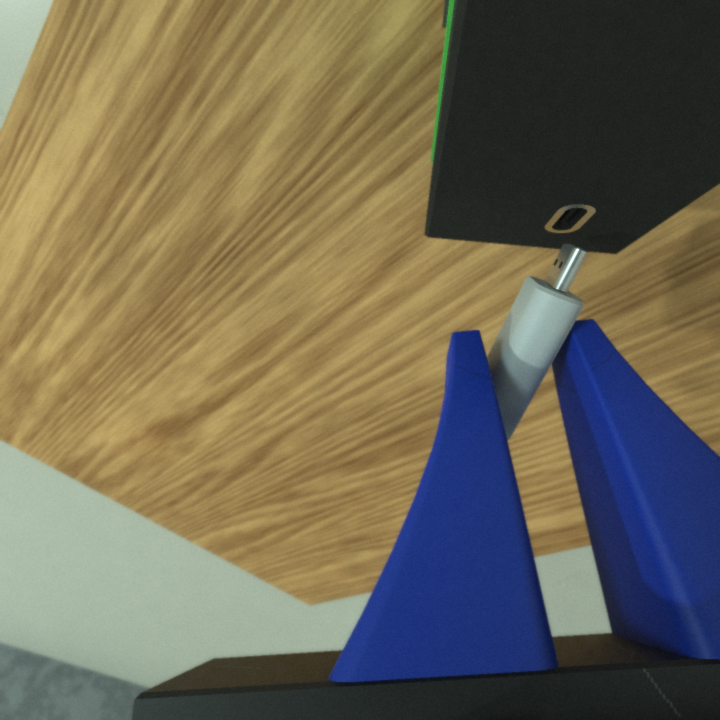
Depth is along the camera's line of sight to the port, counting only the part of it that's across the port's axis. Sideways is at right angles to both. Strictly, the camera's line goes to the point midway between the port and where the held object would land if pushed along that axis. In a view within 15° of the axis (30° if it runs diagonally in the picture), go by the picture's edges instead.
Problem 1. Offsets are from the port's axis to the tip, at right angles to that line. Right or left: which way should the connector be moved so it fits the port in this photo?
left
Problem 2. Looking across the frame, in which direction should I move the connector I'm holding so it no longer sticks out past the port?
To the left.
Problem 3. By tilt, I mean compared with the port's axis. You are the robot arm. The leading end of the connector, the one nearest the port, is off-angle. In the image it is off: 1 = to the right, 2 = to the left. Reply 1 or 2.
1
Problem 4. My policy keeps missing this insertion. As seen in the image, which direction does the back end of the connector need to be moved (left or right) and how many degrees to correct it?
Right, 22 degrees
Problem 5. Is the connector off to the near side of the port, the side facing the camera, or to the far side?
far
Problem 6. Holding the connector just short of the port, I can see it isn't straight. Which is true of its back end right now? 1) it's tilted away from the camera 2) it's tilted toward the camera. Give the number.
1
